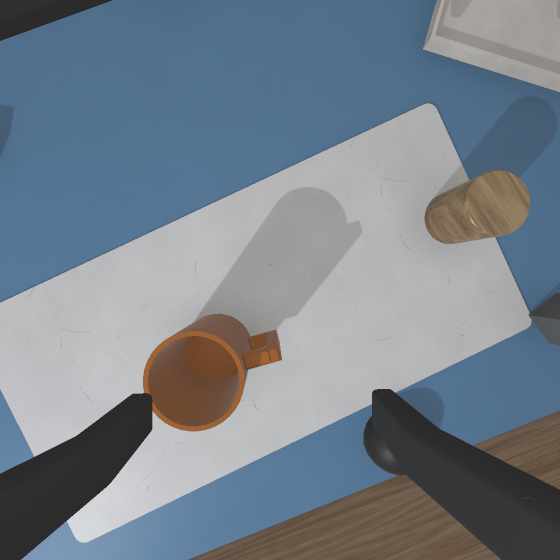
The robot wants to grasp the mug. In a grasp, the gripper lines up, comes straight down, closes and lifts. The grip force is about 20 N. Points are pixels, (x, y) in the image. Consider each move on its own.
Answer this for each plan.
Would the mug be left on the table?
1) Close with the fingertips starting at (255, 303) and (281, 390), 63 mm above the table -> No.
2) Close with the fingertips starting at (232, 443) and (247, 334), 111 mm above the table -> Yes.
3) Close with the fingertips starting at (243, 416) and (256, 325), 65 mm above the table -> No.
